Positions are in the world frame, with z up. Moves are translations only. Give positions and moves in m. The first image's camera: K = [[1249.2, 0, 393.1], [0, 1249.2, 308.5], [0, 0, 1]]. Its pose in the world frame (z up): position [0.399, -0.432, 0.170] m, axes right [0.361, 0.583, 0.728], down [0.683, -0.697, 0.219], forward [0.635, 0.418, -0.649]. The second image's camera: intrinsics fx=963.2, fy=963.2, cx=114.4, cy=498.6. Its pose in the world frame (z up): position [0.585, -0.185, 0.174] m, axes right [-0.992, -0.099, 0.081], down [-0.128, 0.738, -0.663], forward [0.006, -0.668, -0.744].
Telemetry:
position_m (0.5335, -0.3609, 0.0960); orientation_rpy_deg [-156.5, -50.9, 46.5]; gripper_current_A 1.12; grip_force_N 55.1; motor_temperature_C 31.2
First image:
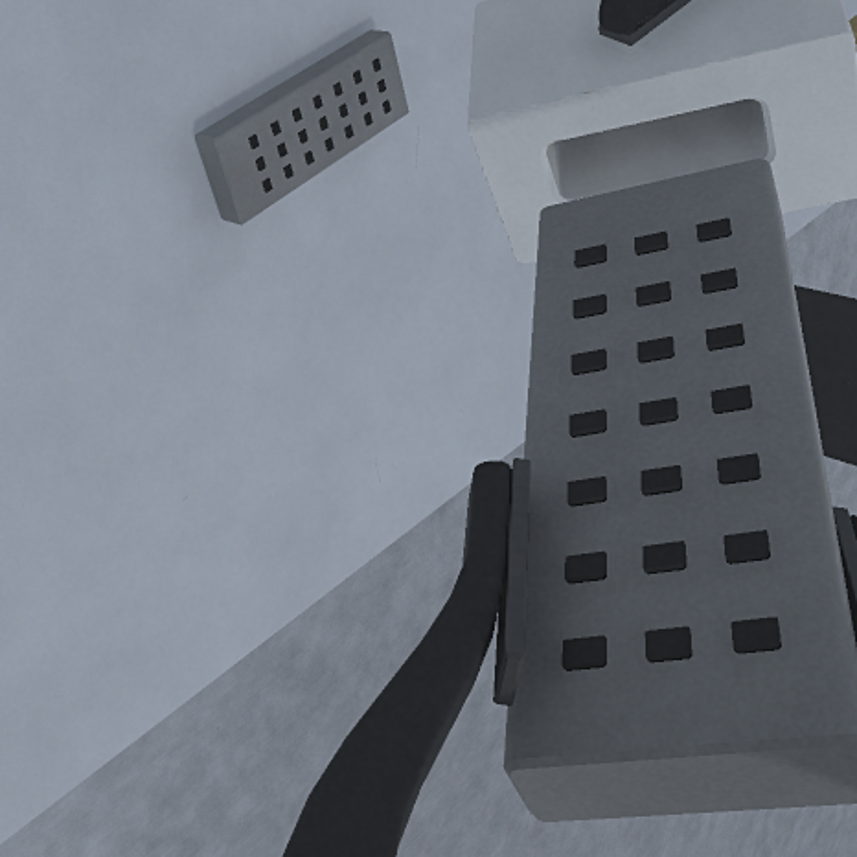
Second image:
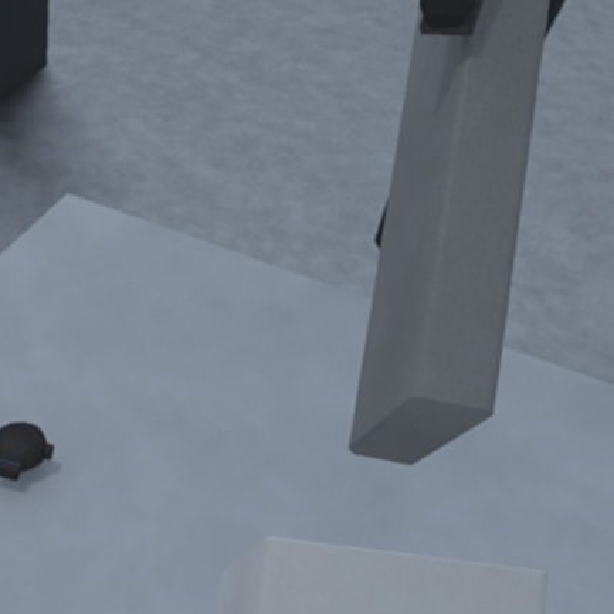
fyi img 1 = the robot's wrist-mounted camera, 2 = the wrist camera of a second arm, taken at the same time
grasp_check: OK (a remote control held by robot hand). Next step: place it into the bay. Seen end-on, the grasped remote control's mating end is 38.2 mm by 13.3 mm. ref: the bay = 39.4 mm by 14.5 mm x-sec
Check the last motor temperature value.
31.2 C
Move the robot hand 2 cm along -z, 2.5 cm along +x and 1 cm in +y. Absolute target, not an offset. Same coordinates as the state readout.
(0.5585, -0.3509, 0.0760)
